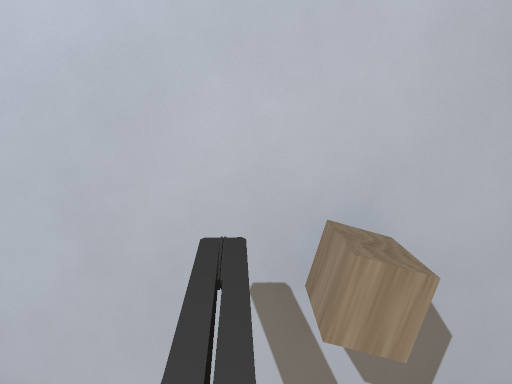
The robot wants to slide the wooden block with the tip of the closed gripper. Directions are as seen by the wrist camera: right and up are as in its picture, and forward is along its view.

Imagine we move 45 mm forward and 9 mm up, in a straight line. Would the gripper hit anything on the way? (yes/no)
yes
